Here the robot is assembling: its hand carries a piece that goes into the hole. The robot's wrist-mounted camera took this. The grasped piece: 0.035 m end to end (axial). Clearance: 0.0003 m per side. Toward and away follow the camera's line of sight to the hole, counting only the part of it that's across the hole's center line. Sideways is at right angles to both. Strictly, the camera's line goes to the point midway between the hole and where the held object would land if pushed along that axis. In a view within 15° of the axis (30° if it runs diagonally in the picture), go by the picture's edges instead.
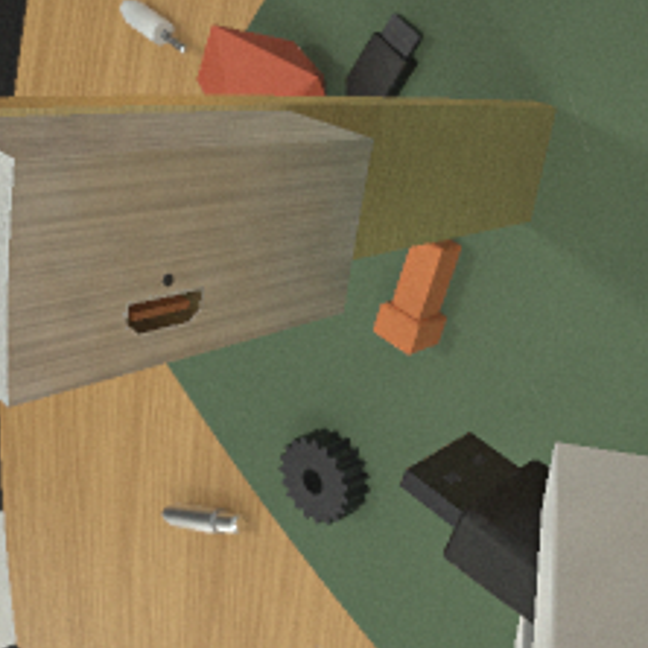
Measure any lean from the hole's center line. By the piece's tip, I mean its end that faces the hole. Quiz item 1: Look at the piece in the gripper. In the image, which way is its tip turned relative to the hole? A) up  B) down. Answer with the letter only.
A
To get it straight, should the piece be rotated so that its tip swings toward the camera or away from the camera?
Away from the camera
